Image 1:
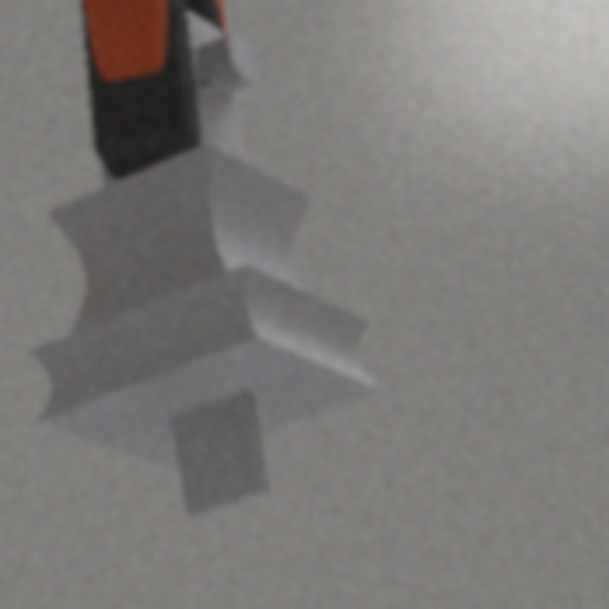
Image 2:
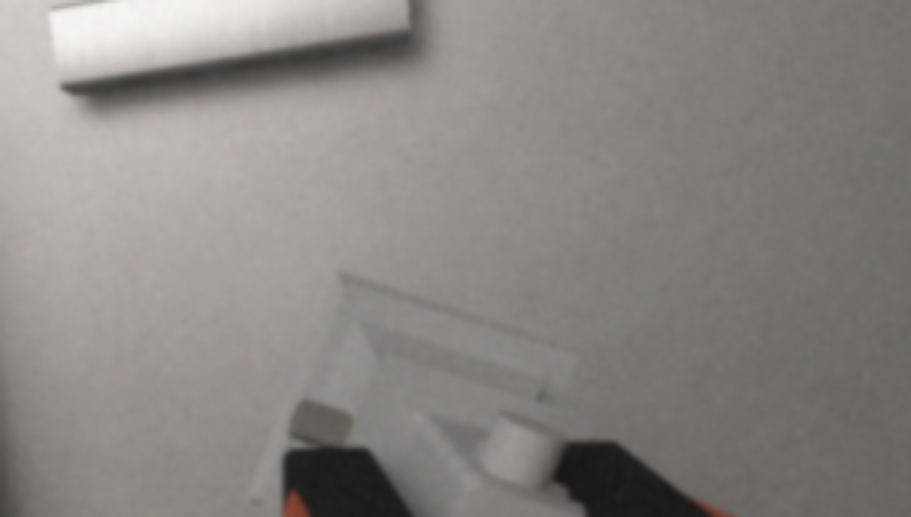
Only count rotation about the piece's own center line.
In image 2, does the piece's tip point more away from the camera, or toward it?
away
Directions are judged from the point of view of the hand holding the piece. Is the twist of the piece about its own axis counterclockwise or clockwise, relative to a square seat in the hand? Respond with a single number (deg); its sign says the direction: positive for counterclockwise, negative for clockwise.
-20
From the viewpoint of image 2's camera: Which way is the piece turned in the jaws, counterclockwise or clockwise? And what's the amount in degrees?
20° clockwise
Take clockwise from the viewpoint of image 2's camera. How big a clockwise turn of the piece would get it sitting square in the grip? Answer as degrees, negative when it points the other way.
-20
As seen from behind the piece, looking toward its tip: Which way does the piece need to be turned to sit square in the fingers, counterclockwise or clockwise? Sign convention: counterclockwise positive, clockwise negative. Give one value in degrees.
20
